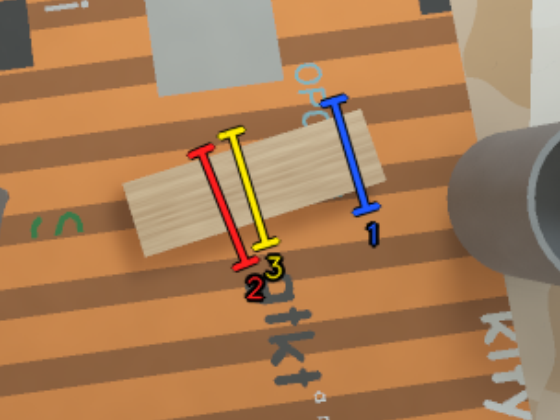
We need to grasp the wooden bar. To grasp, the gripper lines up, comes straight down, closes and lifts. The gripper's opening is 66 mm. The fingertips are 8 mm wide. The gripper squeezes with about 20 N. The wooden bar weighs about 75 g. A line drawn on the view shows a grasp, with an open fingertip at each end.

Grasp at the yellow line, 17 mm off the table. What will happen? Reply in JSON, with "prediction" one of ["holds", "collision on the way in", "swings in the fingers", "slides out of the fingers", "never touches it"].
{"prediction": "holds"}
